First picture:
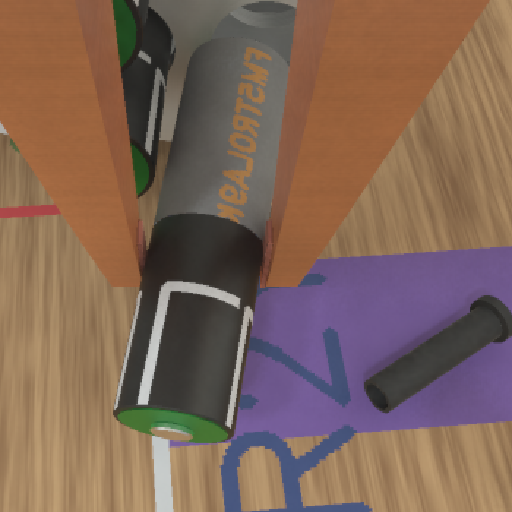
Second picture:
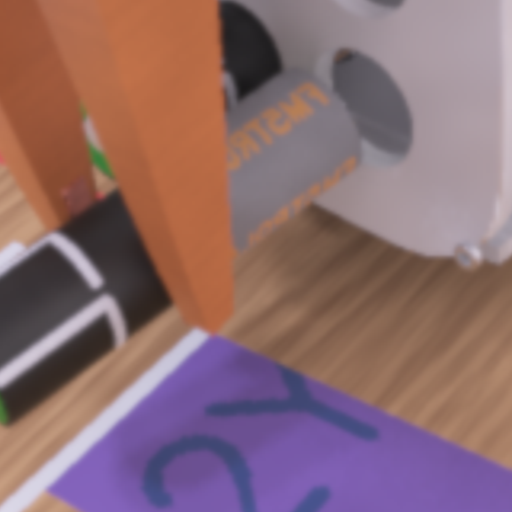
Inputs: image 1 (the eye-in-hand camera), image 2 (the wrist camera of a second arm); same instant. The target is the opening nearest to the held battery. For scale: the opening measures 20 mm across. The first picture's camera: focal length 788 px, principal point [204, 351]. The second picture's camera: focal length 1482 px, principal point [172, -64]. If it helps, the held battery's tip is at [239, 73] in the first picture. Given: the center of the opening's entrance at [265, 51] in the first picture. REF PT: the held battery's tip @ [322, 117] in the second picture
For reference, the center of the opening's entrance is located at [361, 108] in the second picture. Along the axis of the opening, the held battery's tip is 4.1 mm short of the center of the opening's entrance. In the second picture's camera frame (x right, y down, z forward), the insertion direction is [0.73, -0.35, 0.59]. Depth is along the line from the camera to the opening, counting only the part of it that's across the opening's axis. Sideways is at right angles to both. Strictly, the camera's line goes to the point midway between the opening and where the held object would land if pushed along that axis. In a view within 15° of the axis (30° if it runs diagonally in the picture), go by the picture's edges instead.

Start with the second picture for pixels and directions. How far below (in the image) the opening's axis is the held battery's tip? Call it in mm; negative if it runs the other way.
-2
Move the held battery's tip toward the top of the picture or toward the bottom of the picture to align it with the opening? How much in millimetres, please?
2 mm down
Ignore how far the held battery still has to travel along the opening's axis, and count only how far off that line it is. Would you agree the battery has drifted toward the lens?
No
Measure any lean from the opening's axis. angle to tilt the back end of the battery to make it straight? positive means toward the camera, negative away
+11°
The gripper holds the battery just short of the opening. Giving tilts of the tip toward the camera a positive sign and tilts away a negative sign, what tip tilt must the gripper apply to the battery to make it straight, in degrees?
-11°
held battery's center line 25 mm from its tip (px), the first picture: [216, 195]
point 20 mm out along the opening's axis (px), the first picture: [262, 133]
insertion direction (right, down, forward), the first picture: [0.06, -0.86, 0.51]
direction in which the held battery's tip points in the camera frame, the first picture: [0.17, -0.93, 0.34]
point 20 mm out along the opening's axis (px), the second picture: [270, 165]
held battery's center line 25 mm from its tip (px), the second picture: [197, 207]
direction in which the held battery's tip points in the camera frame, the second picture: [0.77, -0.47, 0.43]
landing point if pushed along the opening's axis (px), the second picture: [340, 106]
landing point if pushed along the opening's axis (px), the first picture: [240, 57]
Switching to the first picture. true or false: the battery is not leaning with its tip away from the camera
true
